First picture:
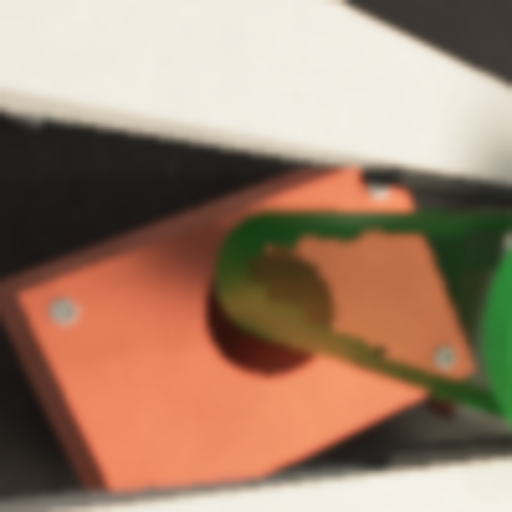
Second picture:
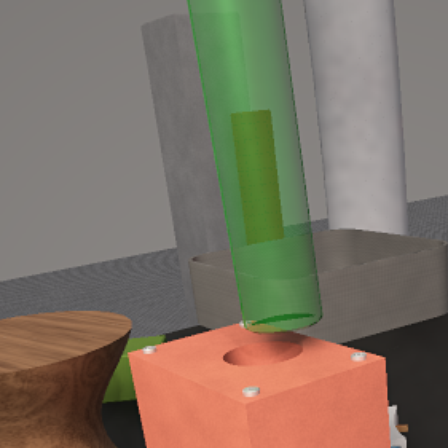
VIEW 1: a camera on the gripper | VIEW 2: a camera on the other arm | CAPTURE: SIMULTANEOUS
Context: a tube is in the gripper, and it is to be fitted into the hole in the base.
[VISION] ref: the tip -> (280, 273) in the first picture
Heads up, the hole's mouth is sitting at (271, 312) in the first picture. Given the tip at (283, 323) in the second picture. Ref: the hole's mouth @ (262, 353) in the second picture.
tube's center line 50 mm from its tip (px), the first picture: (371, 289)
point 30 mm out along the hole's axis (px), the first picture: (318, 319)
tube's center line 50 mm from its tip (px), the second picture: (258, 154)
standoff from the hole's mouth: 8.3 mm
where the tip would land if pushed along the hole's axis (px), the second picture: (286, 349)
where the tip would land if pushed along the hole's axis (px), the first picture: (268, 272)

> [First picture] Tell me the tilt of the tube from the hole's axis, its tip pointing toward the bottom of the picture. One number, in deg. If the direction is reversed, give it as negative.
-2
